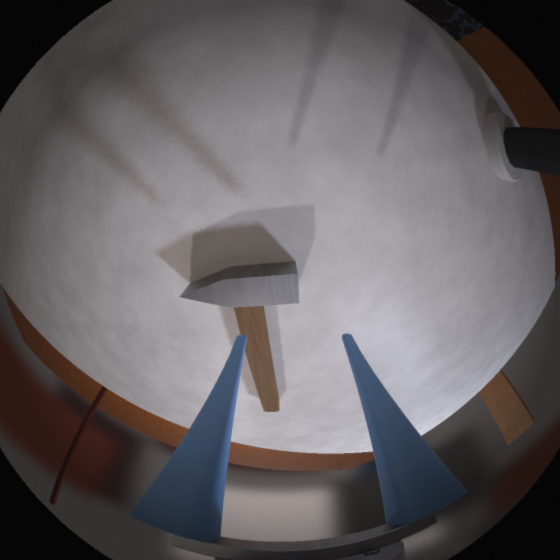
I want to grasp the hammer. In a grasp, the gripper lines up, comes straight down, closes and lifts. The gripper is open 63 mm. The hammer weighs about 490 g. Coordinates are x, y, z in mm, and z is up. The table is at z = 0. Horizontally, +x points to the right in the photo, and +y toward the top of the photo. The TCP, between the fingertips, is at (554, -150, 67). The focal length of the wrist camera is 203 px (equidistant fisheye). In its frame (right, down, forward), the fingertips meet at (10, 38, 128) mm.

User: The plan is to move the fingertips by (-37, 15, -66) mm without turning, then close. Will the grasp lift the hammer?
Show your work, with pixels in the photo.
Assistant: Open fingertips: (216, 274) and (285, 274)
Their height above the table: 1 mm
Way in: a finger hits the hammer at (203, 289).
Answer: No.
